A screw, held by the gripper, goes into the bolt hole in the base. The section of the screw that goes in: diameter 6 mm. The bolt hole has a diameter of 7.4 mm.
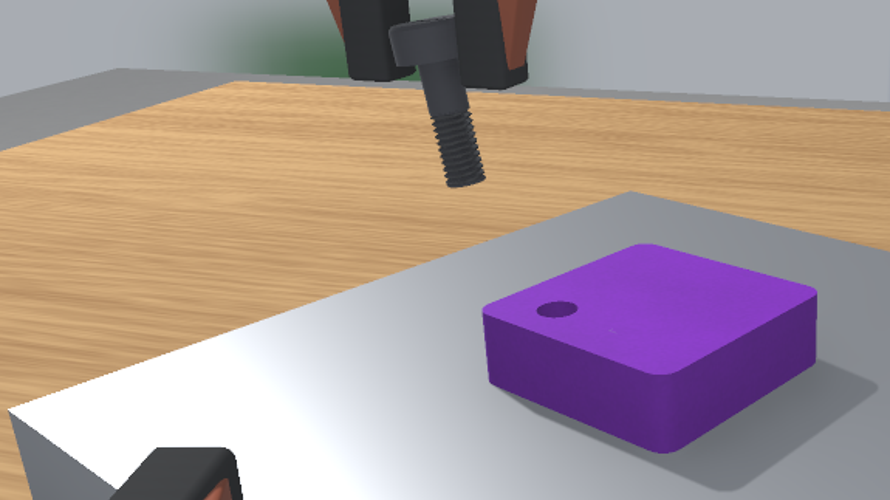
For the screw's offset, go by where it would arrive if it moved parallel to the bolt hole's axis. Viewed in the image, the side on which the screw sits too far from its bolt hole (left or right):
Left
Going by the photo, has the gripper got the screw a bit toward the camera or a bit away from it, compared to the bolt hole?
A bit toward the camera, 23.9 mm.
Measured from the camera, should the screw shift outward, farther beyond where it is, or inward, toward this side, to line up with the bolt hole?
Outward
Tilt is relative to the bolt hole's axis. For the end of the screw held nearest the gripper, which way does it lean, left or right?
left
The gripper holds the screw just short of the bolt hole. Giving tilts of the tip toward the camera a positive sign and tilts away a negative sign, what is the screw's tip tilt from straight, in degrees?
+4°
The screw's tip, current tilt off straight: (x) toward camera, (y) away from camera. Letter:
x
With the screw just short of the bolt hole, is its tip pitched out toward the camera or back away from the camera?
Out toward the camera
